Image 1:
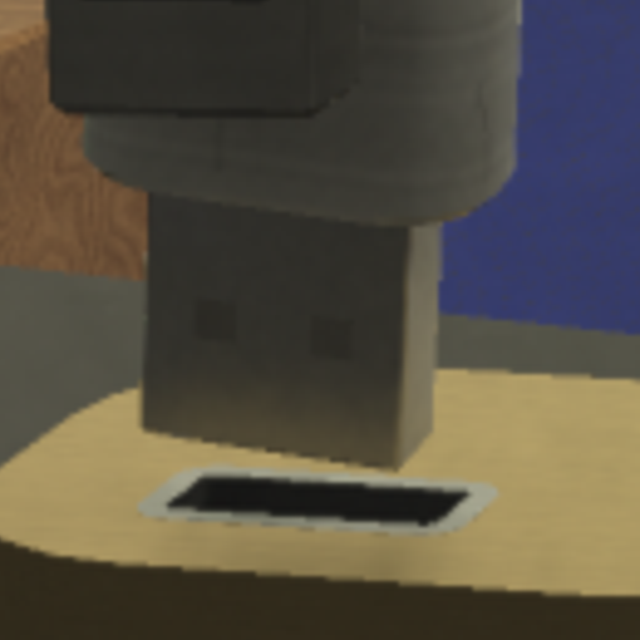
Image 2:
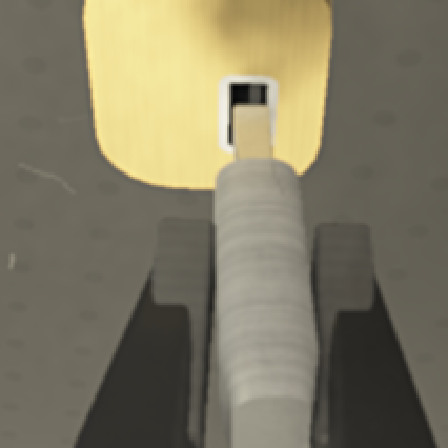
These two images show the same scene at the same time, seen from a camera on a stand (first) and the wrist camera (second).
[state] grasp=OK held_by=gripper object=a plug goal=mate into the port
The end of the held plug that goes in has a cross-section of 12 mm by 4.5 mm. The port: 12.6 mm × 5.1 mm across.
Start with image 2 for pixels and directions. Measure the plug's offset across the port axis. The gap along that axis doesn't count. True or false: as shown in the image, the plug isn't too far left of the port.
True
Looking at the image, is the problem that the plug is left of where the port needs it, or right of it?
It's right of it.
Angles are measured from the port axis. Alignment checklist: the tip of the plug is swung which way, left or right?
left
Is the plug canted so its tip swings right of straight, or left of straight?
Left
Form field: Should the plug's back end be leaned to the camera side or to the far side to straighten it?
The back end should be leaned 6° to the far side.
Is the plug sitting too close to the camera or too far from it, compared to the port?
Too far
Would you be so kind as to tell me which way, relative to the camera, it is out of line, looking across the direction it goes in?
Away from the camera
